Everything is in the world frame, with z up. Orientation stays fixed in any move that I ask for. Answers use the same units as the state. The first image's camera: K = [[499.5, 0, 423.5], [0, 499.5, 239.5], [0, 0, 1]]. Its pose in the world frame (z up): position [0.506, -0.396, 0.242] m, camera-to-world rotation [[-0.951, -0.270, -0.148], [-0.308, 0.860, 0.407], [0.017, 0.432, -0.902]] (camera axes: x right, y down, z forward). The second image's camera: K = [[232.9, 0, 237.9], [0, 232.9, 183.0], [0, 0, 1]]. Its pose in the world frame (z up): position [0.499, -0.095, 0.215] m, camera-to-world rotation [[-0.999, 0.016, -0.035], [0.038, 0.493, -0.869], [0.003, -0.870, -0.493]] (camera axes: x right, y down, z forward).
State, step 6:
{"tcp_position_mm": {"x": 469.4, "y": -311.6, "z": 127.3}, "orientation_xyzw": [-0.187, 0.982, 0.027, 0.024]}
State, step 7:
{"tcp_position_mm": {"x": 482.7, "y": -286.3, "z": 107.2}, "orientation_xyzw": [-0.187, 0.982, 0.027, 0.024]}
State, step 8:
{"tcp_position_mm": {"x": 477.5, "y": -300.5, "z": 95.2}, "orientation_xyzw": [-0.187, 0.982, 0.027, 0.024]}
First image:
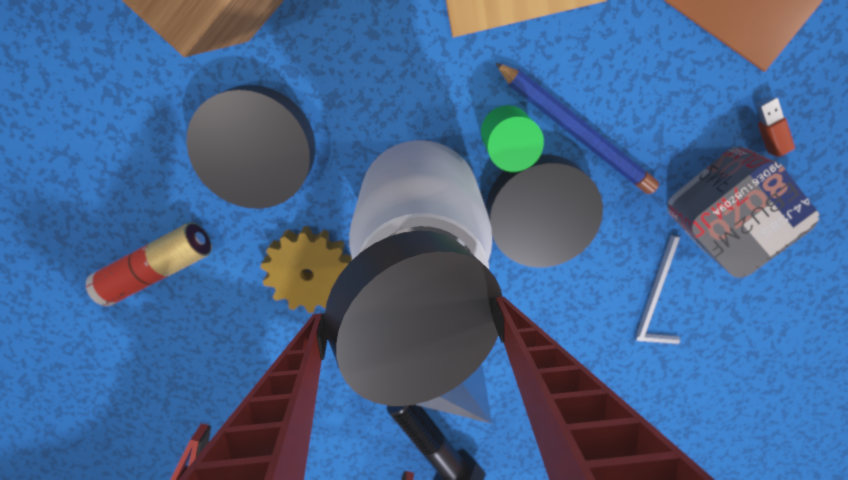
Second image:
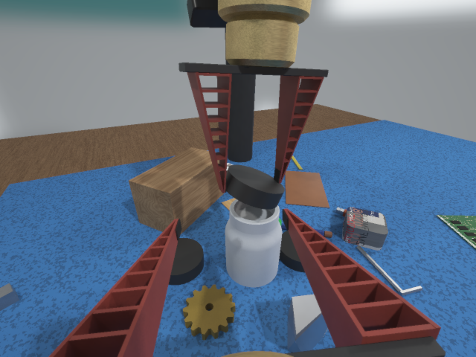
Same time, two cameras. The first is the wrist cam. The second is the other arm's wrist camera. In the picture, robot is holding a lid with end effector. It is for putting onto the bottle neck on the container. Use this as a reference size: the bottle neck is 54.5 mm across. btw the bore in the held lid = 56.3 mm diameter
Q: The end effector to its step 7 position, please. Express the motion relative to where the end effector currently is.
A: {"x": 5.2, "y": 14.2, "z": 12.0}
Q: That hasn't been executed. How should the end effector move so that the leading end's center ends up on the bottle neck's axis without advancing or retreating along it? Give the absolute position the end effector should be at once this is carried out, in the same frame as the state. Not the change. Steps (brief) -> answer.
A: Now at {"x": 477.5, "y": -300.5, "z": 95.2}
Move by {"x": -5.2, "y": -2.5, "z": 0.0}
x: 477.5 - 5.2 = 472.3
y: -300.5 - 2.5 = -303.0
z: 95.2 + 0.0 = 95.2
Final answer: {"x": 472.3, "y": -303.0, "z": 95.2}
